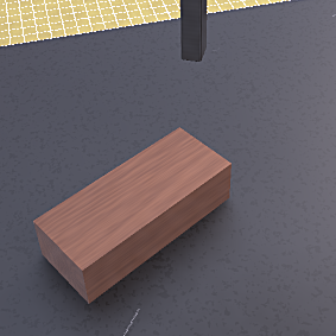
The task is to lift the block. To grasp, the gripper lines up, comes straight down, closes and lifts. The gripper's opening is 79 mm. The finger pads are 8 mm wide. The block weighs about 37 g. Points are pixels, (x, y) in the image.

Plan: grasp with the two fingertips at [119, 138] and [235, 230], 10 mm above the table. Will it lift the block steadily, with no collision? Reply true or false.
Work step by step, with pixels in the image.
Way in: clear.
The fingers overlap it by 12 mm from their tips.
Width at the pads: 33 mm
Once gripped, the pads press on it head-on.
Weight: about 37 g
Center of mass: [137, 208], 23 mm horizontally from the middle of where it's gripped
The pads can hold that.
Answer: true
